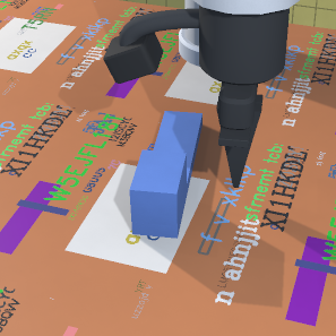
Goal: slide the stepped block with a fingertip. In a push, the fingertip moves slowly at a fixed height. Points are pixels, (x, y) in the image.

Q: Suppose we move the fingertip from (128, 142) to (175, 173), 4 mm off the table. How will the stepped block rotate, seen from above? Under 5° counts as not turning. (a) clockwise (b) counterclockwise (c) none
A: a
